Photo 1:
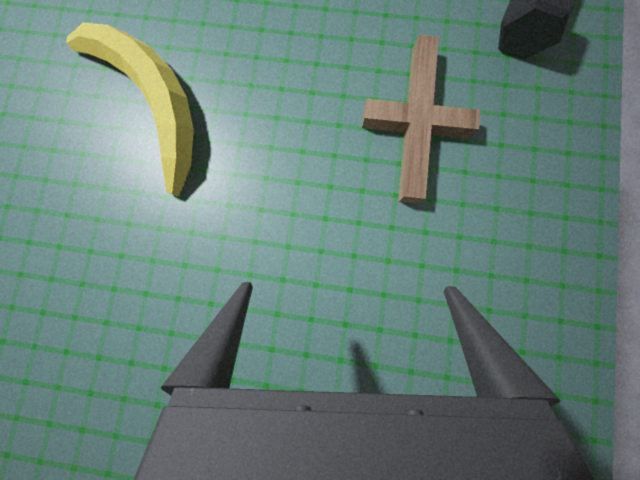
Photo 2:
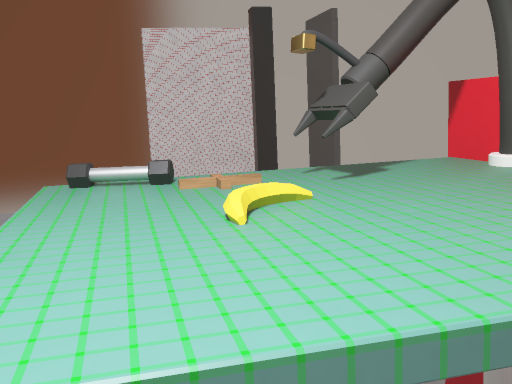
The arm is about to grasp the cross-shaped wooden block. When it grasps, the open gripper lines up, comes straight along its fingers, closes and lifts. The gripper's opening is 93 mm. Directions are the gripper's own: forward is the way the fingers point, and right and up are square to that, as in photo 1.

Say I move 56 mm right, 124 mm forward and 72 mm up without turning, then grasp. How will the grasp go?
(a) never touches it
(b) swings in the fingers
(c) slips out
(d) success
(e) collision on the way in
a

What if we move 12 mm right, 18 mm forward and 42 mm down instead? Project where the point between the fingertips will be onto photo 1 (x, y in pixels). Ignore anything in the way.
[359, 302]

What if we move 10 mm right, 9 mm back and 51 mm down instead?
[359, 349]

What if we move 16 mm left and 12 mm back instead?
[313, 307]

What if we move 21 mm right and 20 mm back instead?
[398, 326]

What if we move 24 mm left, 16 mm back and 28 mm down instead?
[298, 343]

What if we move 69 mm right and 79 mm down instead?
[439, 356]

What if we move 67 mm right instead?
[487, 290]

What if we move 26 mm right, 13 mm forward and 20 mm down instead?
[389, 290]
